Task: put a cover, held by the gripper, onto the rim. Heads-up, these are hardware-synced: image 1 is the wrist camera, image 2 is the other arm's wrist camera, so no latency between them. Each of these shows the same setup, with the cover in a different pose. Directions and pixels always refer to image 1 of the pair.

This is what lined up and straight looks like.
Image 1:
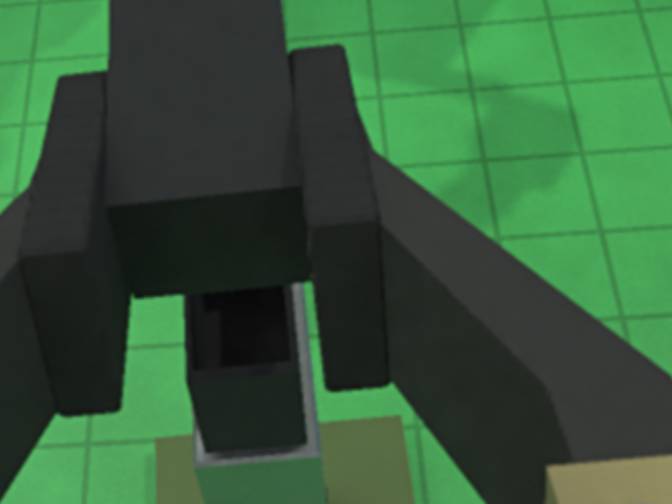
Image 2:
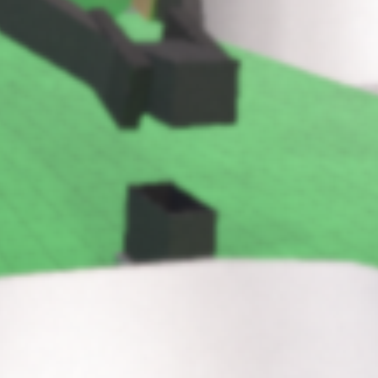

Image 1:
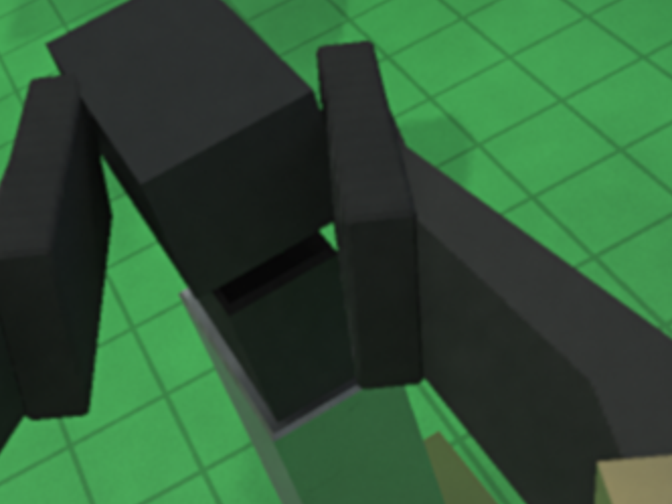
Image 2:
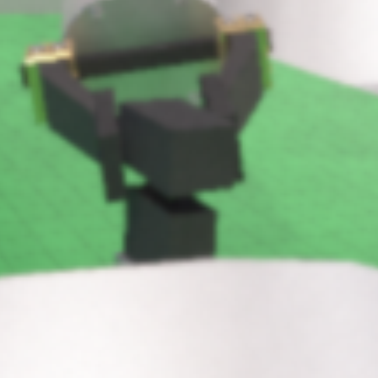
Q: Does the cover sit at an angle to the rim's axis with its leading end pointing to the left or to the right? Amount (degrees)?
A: 0°
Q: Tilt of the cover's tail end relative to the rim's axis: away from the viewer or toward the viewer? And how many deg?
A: 0°
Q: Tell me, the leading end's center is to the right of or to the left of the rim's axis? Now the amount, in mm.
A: 0 mm
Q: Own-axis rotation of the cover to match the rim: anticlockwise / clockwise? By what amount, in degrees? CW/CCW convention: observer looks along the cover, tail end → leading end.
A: 0°
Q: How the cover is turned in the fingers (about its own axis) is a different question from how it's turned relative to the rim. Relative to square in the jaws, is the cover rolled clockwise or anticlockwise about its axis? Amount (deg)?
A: anticlockwise, 23°
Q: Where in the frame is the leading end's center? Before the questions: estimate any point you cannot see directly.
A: (216, 179)

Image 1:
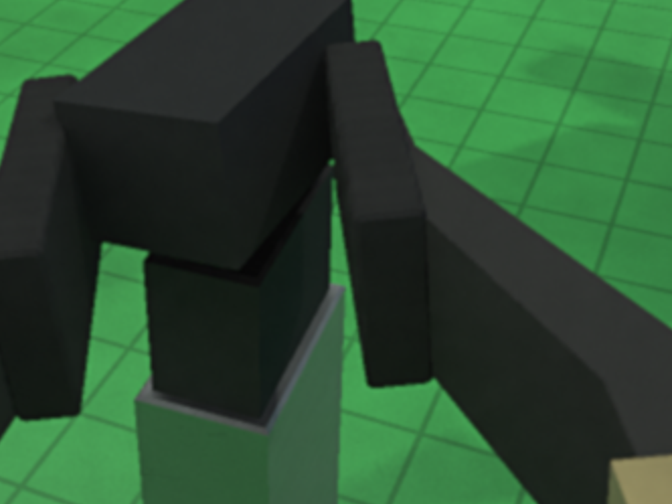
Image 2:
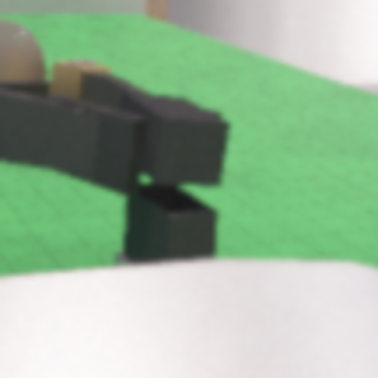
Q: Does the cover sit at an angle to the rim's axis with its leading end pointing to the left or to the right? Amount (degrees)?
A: right, 6°
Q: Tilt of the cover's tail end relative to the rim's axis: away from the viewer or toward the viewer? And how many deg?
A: away, 3°
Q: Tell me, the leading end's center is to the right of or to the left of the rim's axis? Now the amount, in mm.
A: left, 2 mm
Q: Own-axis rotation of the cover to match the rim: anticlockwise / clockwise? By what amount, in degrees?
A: anticlockwise, 6°
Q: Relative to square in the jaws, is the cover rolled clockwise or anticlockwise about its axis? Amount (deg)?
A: clockwise, 29°
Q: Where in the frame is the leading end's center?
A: (229, 180)
